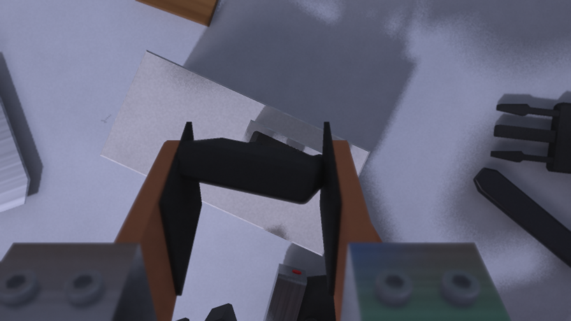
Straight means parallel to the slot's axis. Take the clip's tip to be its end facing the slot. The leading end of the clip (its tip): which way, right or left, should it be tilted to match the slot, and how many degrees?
Left, 11°

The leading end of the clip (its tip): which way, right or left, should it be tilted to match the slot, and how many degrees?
Left, 11°

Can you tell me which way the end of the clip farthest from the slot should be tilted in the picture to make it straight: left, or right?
Right

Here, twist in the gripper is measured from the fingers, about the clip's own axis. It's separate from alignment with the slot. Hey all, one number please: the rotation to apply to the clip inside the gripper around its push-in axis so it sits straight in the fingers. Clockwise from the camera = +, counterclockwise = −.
-10°

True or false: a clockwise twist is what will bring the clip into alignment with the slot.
True

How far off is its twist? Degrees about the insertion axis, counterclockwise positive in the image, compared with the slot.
+14

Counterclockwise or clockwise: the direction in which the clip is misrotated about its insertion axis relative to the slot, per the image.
counterclockwise

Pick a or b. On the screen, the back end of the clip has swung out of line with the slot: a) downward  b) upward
a

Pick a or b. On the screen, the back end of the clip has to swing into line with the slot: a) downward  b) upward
b

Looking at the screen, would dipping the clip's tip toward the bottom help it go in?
Yes
